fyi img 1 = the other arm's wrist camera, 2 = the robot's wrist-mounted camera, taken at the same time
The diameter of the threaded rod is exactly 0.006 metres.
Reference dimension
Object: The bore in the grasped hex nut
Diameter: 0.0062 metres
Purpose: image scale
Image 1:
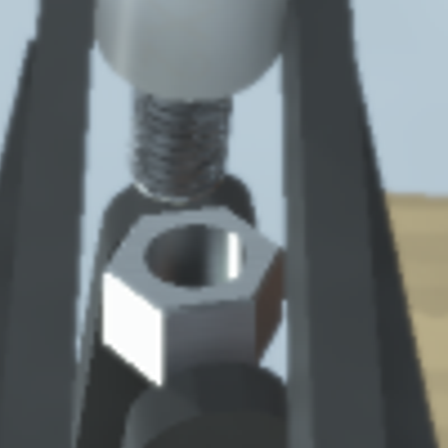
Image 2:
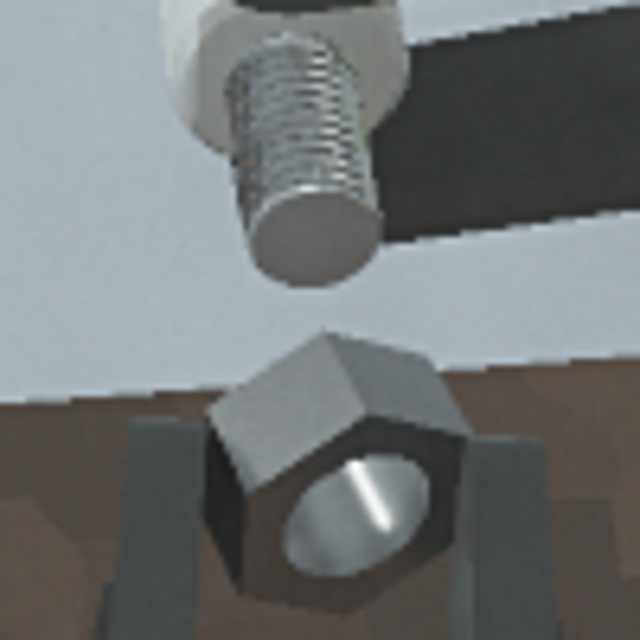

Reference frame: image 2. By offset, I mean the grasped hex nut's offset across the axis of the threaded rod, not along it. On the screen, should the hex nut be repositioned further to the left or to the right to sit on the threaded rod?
It should be repositioned further to the right.
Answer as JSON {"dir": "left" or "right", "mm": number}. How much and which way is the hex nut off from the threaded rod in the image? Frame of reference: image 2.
{"dir": "left", "mm": 1.3}
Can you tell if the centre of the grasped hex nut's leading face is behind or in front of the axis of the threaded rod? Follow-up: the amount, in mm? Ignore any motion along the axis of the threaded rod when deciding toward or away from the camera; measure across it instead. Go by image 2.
1.6 mm behind
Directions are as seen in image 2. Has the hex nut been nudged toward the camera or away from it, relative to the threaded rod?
Away from it
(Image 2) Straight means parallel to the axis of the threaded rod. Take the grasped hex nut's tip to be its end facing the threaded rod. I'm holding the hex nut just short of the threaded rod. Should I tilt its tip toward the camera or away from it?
Away from the camera.
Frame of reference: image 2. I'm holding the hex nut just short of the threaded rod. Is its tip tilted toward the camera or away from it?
Toward the camera.
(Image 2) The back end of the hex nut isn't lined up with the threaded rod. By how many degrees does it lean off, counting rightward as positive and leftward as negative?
+15°
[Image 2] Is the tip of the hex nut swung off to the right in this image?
No.
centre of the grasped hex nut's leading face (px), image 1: [195, 255]
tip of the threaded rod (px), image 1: [177, 165]
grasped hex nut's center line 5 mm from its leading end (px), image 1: [194, 328]
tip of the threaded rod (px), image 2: [314, 239]
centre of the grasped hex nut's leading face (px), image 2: [310, 427]
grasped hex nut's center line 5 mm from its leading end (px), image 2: [356, 515]
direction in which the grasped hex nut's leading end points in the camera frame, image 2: [-0.40, -0.48, 0.79]
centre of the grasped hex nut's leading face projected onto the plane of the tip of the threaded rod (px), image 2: [288, 273]
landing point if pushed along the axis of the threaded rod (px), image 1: [205, 148]
